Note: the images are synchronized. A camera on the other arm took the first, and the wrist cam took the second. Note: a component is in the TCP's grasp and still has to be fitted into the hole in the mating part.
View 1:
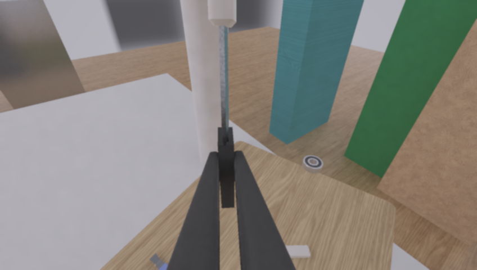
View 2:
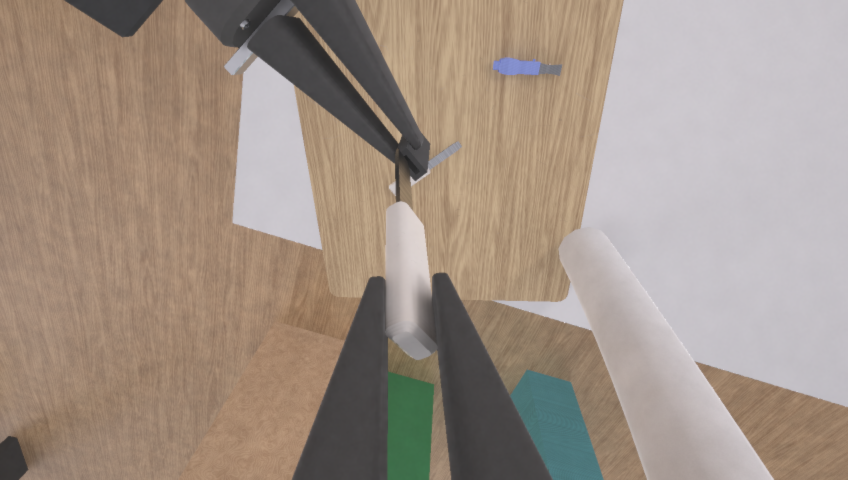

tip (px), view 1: (225, 141)
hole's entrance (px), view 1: (225, 135)
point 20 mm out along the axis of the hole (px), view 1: (224, 100)
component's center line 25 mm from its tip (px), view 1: (224, 91)
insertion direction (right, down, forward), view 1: [0.00, 0.83, 0.56]
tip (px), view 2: (401, 155)
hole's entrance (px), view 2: (410, 164)
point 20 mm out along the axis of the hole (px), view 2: (407, 179)
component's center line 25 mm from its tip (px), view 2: (403, 181)
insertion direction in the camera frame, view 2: [0.05, -0.50, 0.86]
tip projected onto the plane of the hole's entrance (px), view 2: (402, 154)
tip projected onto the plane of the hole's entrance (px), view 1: (225, 143)
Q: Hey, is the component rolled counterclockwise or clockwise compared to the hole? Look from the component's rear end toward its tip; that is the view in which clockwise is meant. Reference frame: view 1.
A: clockwise
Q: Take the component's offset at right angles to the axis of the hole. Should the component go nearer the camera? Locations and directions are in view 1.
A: No
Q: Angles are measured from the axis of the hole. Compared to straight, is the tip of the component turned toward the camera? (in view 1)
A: Yes
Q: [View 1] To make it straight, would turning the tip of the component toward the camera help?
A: No
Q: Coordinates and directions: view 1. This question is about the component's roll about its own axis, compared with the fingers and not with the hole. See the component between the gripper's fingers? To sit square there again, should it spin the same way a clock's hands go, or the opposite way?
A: It should spin the same way as a clock's hands, by 29°.
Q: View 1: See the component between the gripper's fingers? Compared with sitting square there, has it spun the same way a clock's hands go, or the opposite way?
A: It has spun the opposite way to a clock's hands, by 29°.
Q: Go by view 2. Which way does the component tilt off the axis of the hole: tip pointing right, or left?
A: left
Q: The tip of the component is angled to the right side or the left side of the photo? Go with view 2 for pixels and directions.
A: It is angled to the left side.
